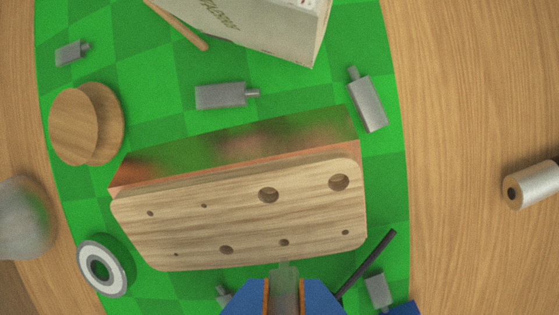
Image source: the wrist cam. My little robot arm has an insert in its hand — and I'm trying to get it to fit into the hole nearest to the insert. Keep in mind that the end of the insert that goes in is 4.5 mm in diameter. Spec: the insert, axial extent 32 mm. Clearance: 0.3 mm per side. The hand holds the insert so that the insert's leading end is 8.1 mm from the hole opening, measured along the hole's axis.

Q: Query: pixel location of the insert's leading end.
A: (284, 259)
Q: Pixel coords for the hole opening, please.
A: (283, 242)
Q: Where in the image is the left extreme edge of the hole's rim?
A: (278, 242)
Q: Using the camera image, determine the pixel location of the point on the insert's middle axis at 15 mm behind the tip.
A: (283, 287)
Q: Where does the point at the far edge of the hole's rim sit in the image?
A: (283, 246)
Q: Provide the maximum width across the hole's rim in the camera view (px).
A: 11
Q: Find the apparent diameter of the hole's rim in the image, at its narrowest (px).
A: 7
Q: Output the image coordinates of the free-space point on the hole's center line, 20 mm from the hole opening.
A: (283, 277)
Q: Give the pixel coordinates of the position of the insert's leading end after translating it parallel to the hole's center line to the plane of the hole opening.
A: (284, 246)
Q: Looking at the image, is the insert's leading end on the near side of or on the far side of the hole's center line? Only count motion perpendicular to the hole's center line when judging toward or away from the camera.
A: far side
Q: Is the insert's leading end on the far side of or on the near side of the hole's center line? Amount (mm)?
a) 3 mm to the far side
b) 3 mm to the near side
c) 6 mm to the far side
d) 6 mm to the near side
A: a
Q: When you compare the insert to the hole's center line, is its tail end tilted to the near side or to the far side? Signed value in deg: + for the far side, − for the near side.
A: 0
